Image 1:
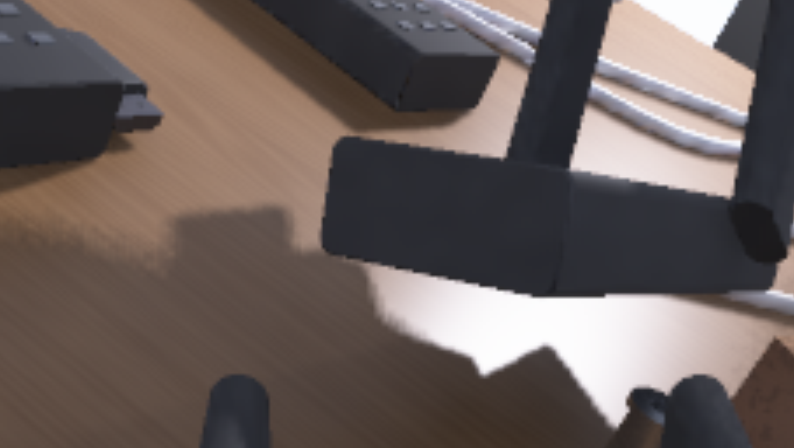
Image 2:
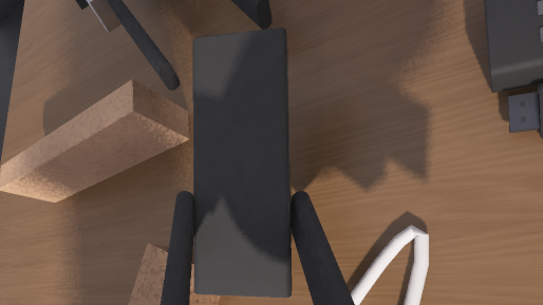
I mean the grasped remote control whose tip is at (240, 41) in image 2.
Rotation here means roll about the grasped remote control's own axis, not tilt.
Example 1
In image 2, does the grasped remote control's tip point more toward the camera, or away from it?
Away

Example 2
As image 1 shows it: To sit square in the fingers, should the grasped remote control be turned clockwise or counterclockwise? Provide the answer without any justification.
Counterclockwise

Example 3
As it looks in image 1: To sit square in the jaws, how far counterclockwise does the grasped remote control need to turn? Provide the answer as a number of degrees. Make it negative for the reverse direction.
13
